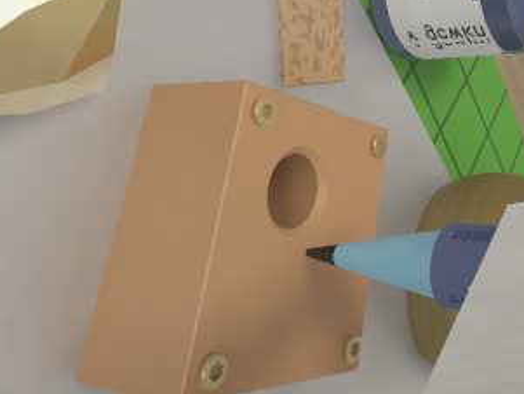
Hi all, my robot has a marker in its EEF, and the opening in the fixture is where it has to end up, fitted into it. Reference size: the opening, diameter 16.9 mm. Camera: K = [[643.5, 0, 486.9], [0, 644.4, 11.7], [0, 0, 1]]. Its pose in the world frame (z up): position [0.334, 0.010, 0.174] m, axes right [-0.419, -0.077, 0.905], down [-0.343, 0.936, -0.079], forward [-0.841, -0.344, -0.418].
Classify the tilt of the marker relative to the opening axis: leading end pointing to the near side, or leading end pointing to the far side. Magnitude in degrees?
0.4° to the far side
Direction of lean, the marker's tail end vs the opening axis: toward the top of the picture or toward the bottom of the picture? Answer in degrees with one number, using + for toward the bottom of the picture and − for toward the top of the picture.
-0.5
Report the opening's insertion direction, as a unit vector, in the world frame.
[0.00, 0.00, -1.00]
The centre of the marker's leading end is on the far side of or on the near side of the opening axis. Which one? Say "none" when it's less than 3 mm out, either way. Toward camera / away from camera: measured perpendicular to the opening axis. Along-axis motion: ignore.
Far side
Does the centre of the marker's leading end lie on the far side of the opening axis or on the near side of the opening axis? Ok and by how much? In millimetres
6 mm to the far side
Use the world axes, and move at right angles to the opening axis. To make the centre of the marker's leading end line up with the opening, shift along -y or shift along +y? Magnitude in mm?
13 mm -y
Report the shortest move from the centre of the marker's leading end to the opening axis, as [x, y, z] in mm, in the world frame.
[6.2, -13.1, 0.0]
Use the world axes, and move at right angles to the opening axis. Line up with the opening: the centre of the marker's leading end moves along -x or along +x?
+x
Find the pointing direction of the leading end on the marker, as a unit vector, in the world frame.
[-0.01, 0.01, -1.00]
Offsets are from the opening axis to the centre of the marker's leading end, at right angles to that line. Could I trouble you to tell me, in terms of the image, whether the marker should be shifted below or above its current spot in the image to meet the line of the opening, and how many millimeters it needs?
Above, 13 mm
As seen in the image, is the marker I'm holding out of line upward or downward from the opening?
downward
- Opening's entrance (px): (299, 191)
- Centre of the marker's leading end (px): (307, 252)
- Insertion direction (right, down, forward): [-0.90, 0.08, 0.42]
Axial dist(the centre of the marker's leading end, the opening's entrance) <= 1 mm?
Yes
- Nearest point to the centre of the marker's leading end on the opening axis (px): (299, 191)
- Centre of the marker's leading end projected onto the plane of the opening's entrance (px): (307, 252)
